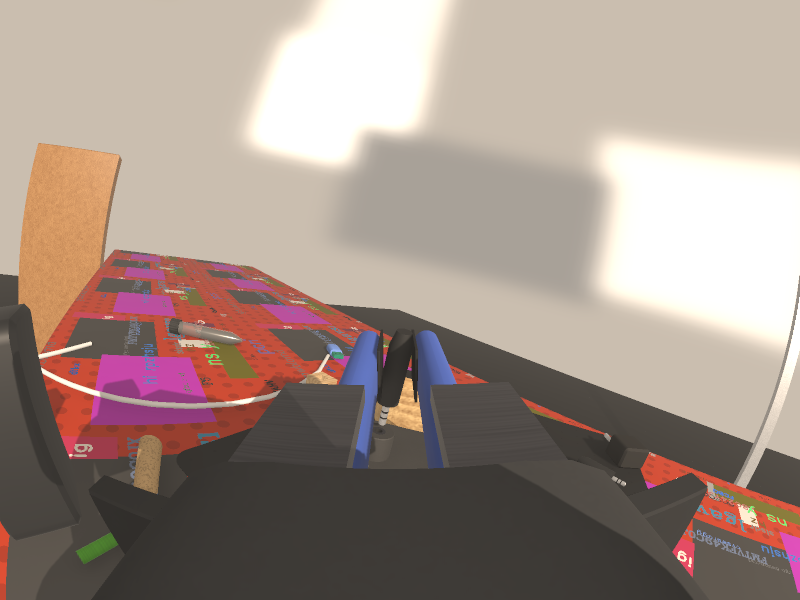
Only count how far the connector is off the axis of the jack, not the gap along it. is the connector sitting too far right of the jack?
yes
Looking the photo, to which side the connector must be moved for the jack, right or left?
Left
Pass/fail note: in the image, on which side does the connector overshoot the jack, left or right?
Right
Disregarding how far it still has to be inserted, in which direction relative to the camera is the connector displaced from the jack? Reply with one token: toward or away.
away
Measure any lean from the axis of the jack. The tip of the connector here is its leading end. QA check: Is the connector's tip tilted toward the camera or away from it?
The tip is tilted 9° away from the camera.
